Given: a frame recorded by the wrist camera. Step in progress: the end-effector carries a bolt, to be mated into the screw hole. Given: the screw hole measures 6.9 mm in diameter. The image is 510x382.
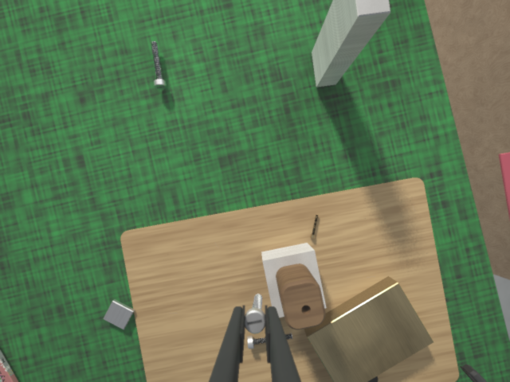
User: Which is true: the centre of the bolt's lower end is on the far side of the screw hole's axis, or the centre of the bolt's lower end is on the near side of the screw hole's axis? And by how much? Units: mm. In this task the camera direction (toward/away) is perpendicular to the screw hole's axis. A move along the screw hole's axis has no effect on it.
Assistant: 18.9 mm to the near side
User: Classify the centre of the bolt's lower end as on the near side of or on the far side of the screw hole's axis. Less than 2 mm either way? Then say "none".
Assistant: Near side
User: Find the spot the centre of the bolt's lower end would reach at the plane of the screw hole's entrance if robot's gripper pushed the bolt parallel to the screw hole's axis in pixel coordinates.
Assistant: (258, 294)
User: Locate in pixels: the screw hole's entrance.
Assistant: (306, 309)
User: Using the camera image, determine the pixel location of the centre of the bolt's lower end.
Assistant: (258, 298)
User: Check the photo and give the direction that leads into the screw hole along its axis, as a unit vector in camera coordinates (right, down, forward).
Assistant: [0.00, 0.00, 1.00]
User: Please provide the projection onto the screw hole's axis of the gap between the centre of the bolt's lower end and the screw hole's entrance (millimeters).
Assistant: 5.3
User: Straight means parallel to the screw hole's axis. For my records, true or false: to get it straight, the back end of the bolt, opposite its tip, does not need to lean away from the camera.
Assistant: False
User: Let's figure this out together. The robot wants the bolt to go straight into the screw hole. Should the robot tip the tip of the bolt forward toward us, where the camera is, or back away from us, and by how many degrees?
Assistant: Forward toward us, 10 degrees.
